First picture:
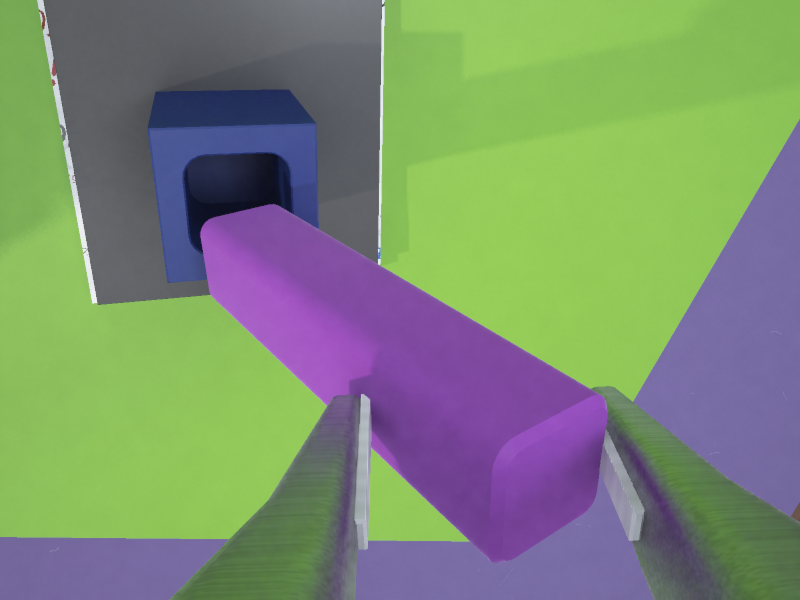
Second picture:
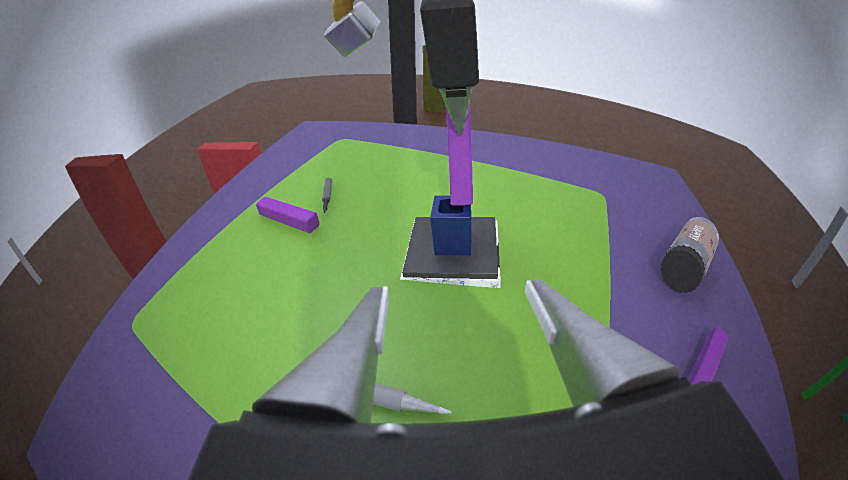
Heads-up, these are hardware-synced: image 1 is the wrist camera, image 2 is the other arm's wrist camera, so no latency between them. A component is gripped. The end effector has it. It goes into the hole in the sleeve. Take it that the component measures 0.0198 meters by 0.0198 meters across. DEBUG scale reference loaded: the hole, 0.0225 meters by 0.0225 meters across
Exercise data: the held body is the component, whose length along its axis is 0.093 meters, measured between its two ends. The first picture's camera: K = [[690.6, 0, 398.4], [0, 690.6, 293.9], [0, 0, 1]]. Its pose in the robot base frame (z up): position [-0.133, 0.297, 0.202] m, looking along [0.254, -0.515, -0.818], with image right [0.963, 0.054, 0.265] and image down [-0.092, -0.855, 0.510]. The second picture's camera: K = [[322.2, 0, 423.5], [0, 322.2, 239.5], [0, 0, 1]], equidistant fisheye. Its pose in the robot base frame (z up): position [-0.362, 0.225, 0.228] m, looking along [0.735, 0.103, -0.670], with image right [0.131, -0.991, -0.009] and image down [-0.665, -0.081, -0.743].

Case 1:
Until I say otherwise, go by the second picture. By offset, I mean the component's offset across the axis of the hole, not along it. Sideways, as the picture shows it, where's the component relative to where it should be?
Too far right
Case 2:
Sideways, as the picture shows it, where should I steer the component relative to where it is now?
Further left
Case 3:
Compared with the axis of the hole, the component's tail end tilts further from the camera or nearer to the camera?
Further
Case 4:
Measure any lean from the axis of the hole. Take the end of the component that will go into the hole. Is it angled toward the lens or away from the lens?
Toward the lens
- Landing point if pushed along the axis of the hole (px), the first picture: [244, 246]
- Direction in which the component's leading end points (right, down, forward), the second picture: [0.06, 0.93, 0.37]
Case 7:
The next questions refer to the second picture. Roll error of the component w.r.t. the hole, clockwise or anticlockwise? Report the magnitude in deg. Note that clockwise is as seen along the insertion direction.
Anticlockwise, 3°
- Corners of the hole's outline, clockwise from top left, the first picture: [181, 157], [289, 152], [293, 249], [192, 256]
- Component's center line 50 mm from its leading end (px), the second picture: [459, 146]
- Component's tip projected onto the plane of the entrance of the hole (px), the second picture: [462, 205]
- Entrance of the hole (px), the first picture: [240, 205]
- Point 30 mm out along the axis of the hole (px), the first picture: [252, 255]
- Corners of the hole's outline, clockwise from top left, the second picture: [440, 198], [464, 198], [463, 213], [437, 213]
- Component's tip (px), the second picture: [461, 202]
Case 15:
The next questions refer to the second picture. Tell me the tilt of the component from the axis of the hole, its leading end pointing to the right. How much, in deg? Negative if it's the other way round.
-1
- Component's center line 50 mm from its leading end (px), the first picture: [368, 343]
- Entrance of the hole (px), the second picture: [451, 205]
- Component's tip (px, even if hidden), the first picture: [245, 251]
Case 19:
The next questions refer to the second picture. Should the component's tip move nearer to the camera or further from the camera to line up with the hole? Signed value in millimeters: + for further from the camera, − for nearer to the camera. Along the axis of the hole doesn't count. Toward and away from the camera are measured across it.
0.6
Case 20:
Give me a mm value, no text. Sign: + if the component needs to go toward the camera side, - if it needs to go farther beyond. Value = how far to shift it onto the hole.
-0.6
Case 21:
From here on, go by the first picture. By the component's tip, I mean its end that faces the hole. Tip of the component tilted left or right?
Left
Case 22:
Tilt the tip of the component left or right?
Right
